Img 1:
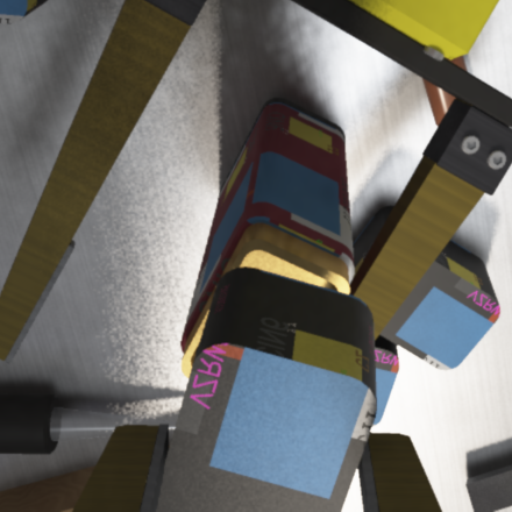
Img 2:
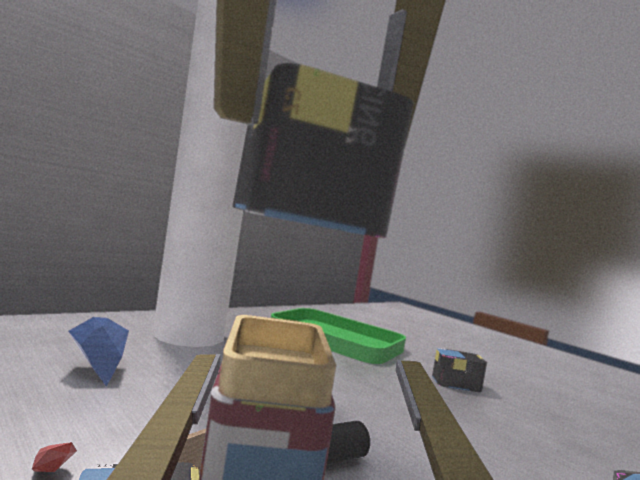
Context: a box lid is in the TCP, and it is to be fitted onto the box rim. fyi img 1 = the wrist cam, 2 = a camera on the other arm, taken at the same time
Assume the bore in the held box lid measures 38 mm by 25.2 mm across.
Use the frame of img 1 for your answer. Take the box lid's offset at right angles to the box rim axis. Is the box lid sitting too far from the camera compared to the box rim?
No

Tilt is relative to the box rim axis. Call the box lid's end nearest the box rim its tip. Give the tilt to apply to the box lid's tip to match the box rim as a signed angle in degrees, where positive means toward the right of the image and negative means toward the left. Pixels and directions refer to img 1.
-2°

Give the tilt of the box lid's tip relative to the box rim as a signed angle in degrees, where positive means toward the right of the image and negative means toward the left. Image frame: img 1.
+2°

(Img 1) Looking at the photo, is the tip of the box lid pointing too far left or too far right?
It's pointing too far right.

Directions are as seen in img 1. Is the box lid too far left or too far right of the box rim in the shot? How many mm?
Right, 2.7 mm

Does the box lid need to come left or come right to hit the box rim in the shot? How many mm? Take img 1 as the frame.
Left, 2.7 mm

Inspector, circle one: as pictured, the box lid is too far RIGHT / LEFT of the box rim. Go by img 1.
Right

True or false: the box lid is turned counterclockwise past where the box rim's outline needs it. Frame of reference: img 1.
True

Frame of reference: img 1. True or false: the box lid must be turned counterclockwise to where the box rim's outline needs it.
False

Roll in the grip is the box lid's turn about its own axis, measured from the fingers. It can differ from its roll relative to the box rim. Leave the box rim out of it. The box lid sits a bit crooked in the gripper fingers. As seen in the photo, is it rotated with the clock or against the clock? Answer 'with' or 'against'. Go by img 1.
with
